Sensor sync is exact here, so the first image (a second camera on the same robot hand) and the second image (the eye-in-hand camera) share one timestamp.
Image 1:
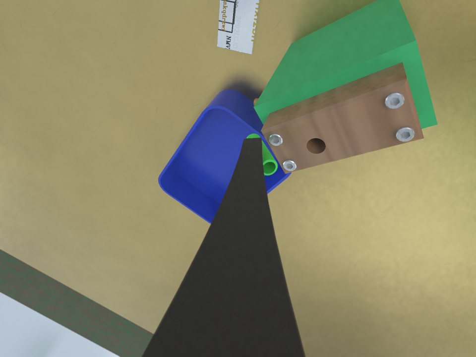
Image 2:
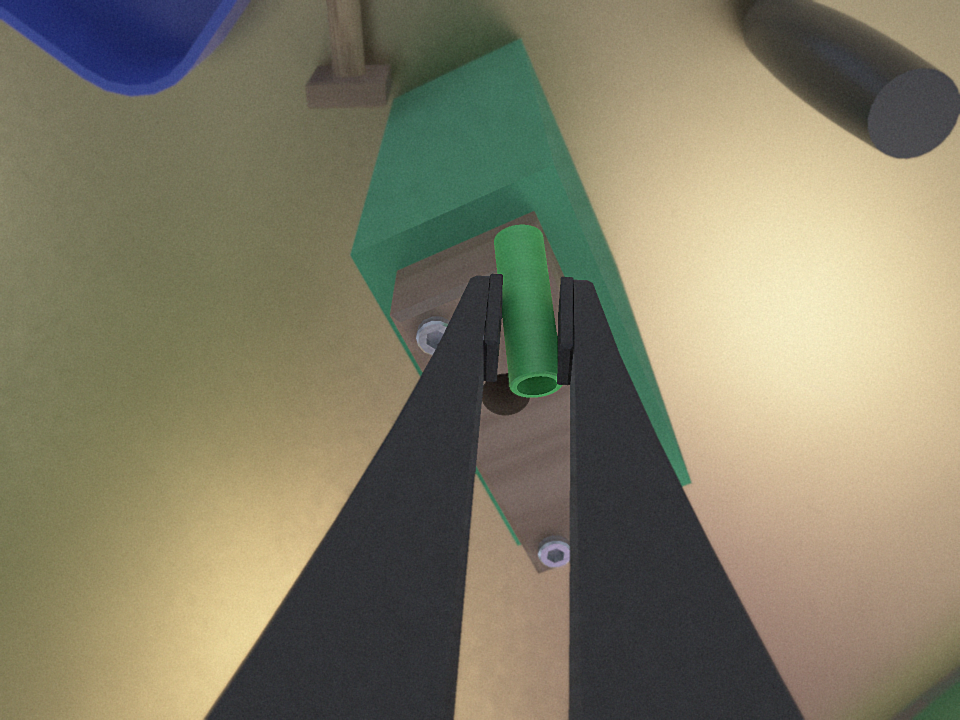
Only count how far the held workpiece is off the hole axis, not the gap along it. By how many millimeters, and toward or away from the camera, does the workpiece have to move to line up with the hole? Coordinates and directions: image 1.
7.0 mm toward the camera.
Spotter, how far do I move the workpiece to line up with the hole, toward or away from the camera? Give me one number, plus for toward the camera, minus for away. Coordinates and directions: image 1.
+7.0 mm
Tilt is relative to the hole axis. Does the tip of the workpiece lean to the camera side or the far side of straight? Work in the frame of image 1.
It leans to the far side, by 15°.
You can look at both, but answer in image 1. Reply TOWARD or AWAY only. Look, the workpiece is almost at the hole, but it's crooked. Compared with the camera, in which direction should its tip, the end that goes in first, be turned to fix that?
TOWARD
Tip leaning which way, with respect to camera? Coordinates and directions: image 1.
Away from the camera.
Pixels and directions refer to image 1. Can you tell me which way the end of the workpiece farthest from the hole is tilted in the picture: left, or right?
Right
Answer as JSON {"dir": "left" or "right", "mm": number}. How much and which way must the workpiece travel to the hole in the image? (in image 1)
{"dir": "right", "mm": 27.0}
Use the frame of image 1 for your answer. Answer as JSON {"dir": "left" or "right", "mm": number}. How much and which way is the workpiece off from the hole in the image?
{"dir": "left", "mm": 27.0}
